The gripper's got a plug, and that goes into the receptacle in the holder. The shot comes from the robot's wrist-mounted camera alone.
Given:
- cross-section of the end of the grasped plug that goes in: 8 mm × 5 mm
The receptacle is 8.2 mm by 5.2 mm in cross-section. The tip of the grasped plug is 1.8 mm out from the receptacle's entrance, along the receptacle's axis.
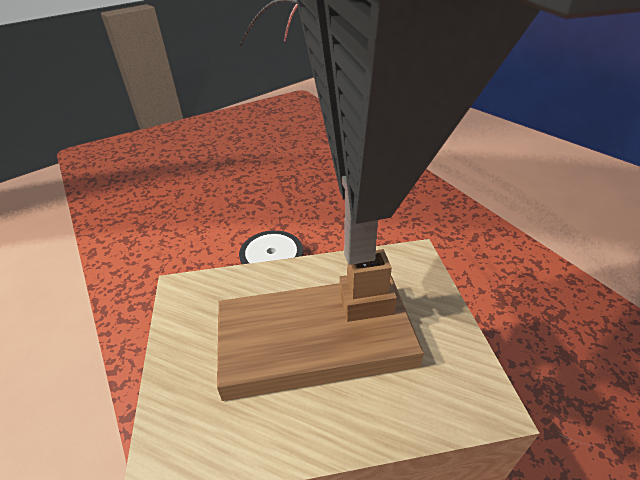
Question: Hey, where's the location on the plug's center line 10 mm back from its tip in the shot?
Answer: [360, 229]
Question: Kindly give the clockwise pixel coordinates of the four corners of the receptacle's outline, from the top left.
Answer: [353, 256], [380, 252], [385, 265], [357, 268]
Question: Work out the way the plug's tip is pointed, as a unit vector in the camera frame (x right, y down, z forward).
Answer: [0.02, 0.79, 0.62]
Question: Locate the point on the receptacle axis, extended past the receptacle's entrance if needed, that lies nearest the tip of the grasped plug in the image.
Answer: [369, 256]
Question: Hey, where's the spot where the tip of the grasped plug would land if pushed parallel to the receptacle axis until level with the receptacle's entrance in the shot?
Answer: [359, 262]
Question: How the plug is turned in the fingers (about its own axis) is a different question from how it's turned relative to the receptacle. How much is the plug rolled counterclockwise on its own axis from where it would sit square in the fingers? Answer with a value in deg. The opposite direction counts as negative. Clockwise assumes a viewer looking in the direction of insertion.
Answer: 0
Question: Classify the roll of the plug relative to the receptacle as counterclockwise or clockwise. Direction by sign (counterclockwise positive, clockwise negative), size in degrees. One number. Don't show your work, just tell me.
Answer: +4
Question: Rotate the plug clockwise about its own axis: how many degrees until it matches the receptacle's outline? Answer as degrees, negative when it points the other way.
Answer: +4
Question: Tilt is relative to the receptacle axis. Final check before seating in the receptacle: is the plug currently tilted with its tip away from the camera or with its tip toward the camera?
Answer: It is tilted with its tip 3° toward the camera.
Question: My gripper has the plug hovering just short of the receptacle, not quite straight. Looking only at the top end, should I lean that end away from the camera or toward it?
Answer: Toward the camera.
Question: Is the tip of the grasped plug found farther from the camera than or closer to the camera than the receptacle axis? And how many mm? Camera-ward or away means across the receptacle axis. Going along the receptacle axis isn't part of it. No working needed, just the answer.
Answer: Closer, 1.0 mm
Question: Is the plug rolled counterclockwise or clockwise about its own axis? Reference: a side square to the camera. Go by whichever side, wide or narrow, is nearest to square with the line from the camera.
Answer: Counterclockwise
